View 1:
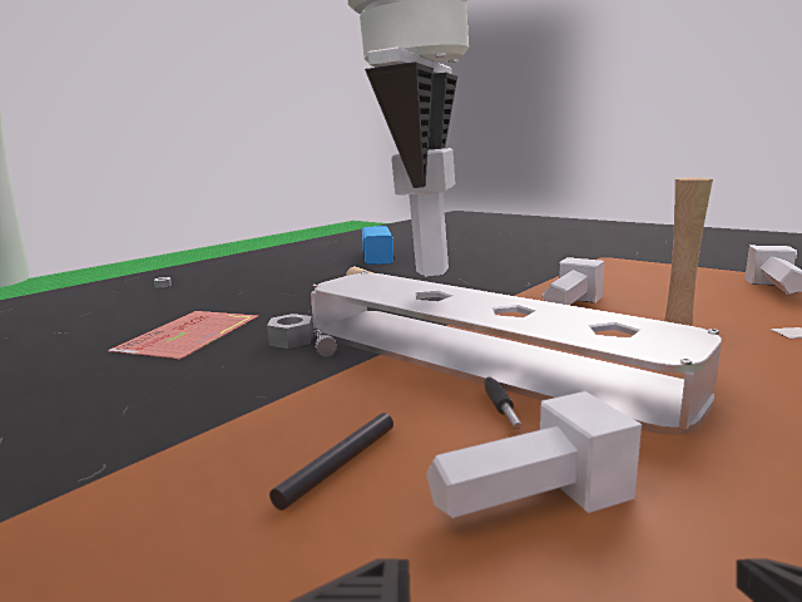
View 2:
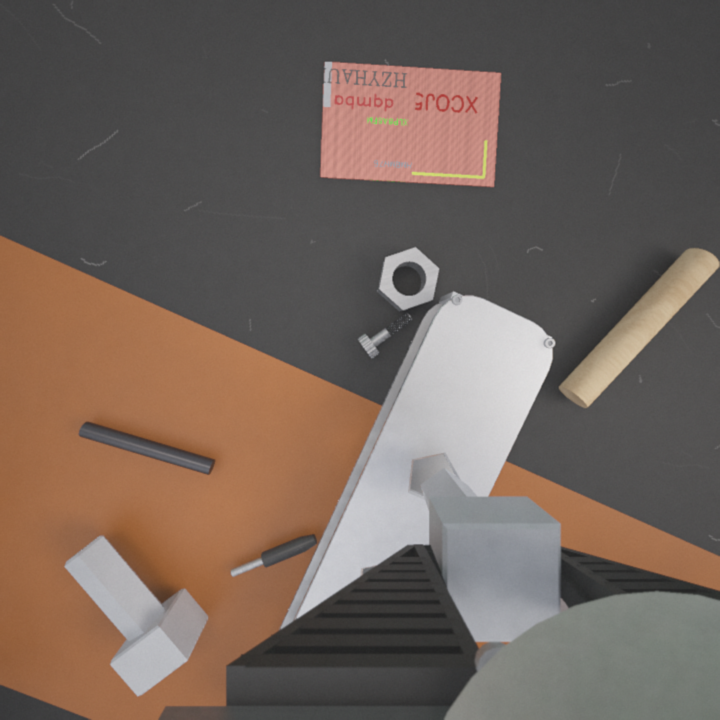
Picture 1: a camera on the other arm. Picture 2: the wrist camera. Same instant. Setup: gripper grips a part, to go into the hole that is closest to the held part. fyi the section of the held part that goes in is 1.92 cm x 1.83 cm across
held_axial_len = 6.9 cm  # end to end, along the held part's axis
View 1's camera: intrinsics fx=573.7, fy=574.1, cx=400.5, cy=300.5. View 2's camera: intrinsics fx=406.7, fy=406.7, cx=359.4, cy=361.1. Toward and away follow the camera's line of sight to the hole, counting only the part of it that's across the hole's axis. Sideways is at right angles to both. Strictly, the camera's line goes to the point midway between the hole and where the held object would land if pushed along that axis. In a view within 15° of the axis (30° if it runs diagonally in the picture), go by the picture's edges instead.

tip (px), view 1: [433, 272]
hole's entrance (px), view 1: [431, 295]
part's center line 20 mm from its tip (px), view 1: [430, 239]
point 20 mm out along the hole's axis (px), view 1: [431, 262]
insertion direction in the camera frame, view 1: [0.03, 0.96, 0.27]
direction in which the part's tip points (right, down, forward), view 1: [0.10, 0.95, 0.28]
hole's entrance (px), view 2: [433, 478]
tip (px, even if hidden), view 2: [443, 491]
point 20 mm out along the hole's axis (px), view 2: [443, 496]
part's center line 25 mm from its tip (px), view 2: [458, 514]
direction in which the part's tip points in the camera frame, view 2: [0.00, 0.00, 1.00]
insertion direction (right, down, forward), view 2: [-0.03, -0.06, 1.00]
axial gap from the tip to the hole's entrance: 13.7 mm
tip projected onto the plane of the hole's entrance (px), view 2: [436, 479]
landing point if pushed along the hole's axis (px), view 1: [433, 295]

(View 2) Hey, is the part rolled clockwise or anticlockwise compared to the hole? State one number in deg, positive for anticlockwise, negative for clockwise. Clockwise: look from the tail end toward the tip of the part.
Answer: 24

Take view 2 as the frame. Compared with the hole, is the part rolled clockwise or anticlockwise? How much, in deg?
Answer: 24° anticlockwise

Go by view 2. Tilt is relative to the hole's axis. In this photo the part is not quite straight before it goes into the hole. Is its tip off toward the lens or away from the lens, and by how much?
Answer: Away from the lens, 4°

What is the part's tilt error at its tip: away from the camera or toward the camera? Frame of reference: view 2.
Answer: The tip is off by 4° away from the camera.

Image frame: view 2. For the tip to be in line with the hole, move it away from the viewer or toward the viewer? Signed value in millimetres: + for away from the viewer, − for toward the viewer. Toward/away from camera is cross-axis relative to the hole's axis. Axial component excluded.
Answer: -1.3
